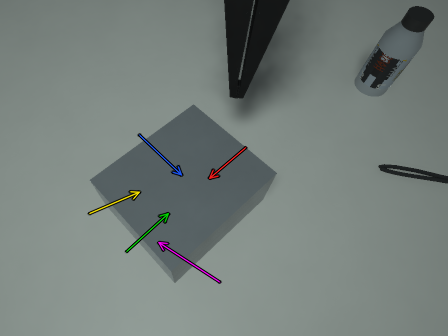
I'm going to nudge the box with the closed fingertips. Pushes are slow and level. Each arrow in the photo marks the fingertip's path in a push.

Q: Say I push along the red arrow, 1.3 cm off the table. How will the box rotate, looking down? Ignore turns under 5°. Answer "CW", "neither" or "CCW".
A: neither
